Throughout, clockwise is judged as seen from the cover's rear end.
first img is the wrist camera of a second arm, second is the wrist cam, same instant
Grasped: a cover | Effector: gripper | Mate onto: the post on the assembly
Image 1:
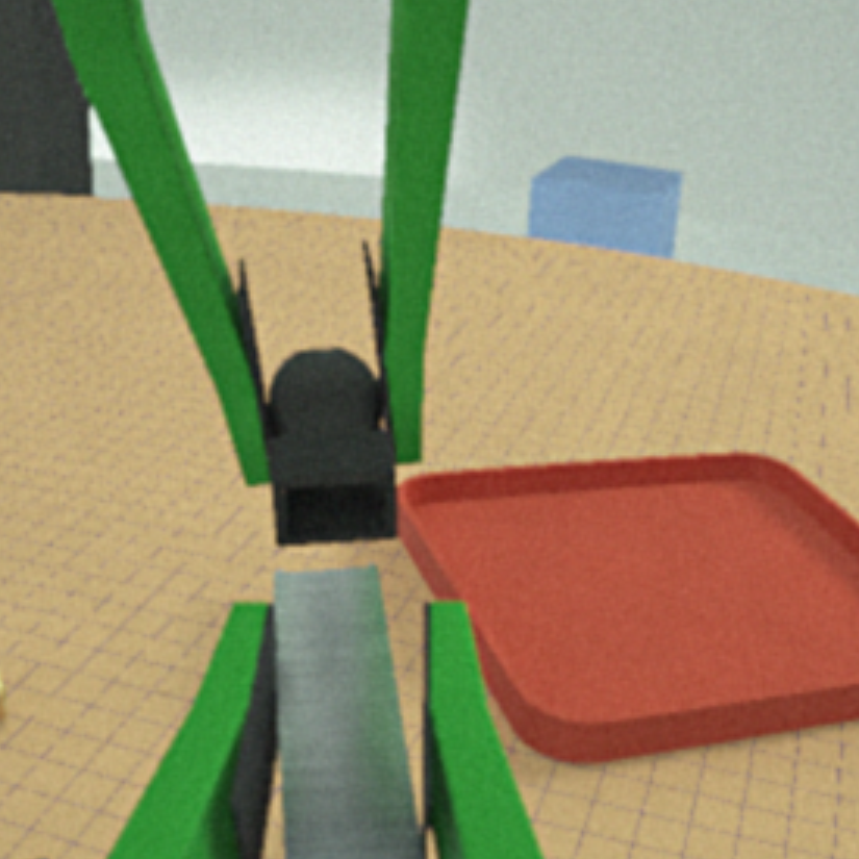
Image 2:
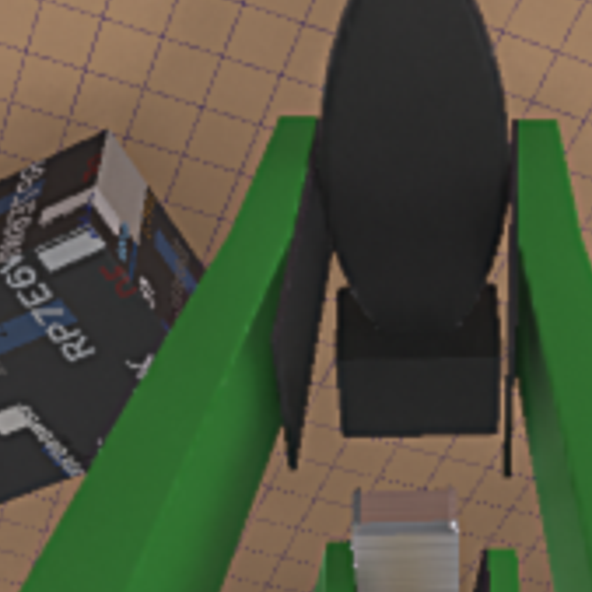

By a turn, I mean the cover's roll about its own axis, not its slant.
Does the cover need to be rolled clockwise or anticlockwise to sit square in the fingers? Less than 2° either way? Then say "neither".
Clockwise
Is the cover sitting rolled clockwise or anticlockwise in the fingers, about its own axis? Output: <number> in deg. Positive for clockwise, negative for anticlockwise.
-4.5
